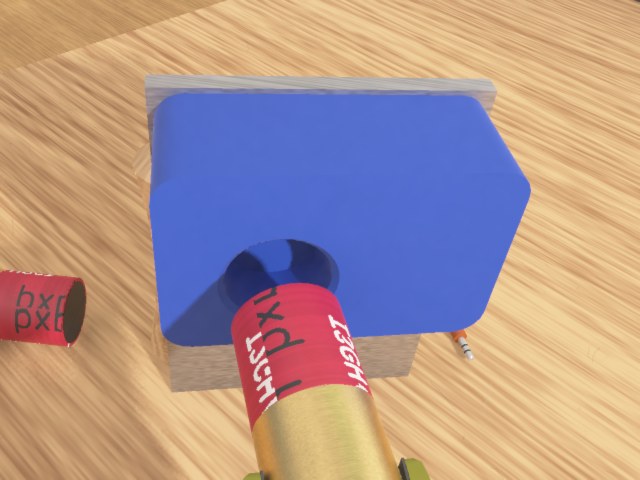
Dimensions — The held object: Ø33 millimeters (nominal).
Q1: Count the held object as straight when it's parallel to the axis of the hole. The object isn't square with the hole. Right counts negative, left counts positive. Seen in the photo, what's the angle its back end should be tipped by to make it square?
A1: 6°
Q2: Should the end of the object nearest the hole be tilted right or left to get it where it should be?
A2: right
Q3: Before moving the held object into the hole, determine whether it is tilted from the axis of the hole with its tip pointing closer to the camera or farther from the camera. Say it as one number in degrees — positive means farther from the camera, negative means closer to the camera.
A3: -1
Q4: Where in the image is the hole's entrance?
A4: (279, 283)
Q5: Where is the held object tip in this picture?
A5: (286, 320)
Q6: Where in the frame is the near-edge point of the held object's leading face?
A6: (281, 284)
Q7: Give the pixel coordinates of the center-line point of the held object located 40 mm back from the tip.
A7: (319, 440)
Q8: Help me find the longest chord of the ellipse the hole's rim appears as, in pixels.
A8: 110 px
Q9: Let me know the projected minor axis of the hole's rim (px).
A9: 75 px
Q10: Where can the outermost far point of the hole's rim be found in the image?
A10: (284, 318)
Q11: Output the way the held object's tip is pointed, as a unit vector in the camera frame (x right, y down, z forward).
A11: [-0.25, -0.68, 0.69]
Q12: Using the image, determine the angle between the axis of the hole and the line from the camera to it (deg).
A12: 47 degrees
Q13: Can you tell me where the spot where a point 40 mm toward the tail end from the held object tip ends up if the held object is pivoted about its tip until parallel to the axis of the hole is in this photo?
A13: (304, 441)
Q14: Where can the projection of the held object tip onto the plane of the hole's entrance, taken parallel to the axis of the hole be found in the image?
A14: (280, 283)
